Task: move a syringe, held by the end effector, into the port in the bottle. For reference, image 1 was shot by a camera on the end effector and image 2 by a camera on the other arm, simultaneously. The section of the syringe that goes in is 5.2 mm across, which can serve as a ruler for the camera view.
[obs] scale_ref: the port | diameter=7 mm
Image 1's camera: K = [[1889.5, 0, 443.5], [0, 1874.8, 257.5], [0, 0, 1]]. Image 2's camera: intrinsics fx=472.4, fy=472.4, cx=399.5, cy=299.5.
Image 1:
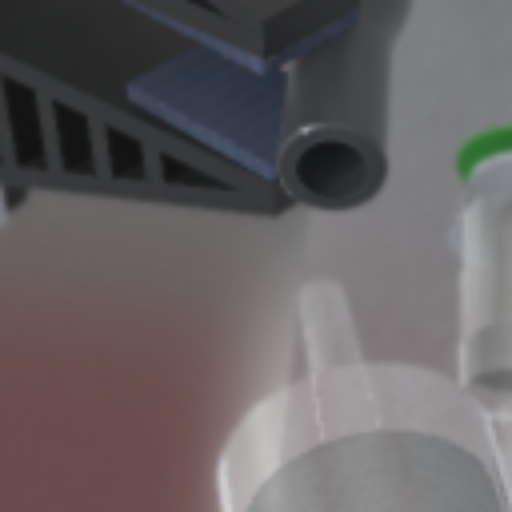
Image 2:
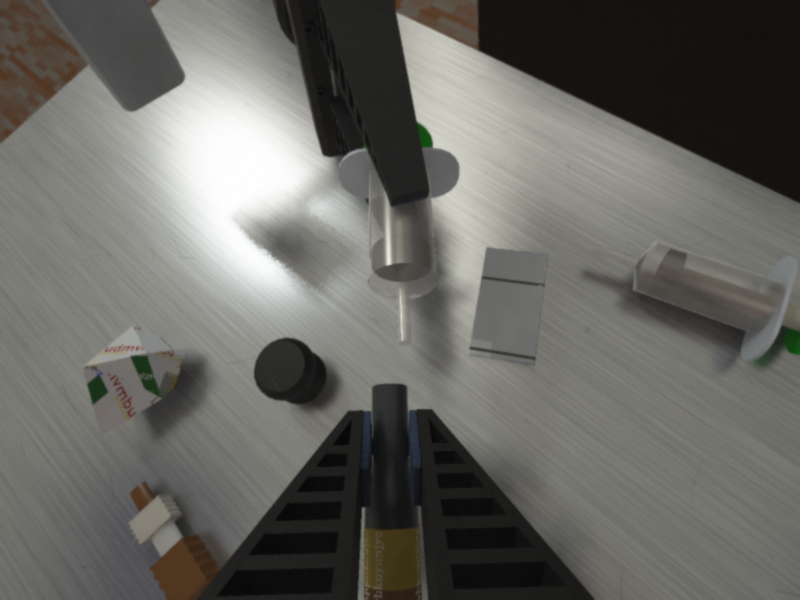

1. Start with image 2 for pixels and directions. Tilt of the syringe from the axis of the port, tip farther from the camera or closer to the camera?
Closer
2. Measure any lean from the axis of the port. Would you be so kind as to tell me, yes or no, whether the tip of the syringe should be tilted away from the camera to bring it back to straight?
Yes
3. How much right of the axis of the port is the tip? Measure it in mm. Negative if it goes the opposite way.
+4.9
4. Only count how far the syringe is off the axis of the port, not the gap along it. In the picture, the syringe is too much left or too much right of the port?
Too much right
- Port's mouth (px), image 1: (331, 170)
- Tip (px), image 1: (320, 295)
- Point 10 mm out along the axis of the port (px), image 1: (326, 233)
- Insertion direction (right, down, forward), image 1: [0.01, -0.63, 0.77]
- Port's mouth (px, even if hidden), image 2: (389, 385)
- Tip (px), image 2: (404, 343)
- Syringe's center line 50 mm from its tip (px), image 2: (400, 219)
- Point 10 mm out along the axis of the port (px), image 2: (389, 354)
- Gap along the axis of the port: 13.3 mm
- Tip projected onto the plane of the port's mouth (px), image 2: (405, 385)
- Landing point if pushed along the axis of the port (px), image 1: (328, 209)
